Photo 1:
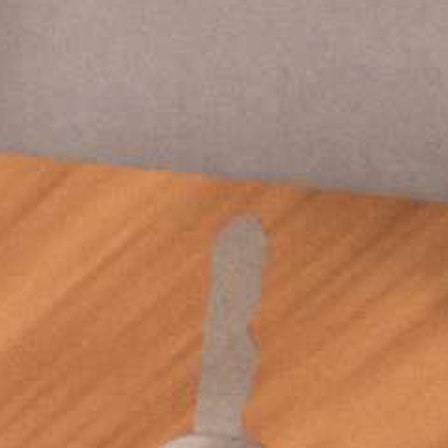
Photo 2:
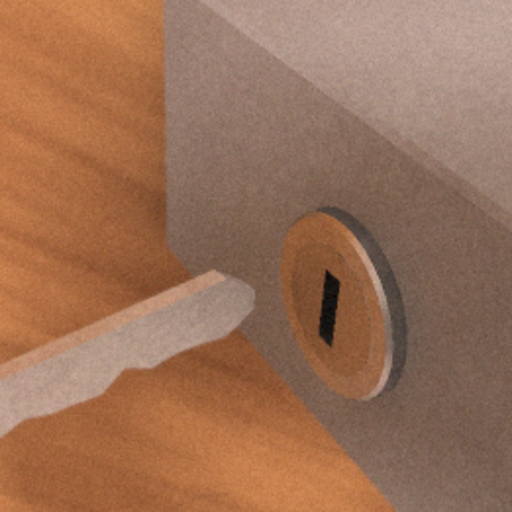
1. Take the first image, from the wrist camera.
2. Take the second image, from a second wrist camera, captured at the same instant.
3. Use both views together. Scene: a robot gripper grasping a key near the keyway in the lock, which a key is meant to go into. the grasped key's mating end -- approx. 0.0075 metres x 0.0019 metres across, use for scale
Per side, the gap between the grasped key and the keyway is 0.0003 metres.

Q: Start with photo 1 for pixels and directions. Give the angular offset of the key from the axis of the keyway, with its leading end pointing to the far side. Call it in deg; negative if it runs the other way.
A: +9
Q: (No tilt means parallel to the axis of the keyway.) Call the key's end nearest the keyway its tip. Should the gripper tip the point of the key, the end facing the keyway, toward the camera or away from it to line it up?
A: Toward the camera
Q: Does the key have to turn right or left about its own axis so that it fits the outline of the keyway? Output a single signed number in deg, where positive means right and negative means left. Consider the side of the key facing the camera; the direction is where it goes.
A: +2
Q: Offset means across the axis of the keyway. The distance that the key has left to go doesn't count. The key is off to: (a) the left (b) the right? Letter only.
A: a
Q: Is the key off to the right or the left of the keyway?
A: It's off to the left.
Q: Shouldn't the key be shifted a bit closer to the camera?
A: Yes
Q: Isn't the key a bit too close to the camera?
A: No
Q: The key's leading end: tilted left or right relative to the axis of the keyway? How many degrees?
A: right, 1°
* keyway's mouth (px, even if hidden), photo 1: [286, 158]
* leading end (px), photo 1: [249, 216]
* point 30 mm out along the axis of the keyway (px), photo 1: [261, 400]
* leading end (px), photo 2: [248, 294]
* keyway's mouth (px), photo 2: [329, 309]
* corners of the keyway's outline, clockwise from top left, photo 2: [326, 268], [340, 281], [332, 348], [318, 334]
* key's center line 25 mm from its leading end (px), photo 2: [8, 402]
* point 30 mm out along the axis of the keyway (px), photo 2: [26, 409]
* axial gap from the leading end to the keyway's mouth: 7.5 mm
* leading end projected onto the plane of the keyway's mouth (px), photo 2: [325, 268]
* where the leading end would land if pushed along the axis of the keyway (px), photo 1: [255, 153]
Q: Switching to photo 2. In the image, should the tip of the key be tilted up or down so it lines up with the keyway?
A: down
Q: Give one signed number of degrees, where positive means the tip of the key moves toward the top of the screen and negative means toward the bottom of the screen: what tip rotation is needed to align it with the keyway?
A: -6
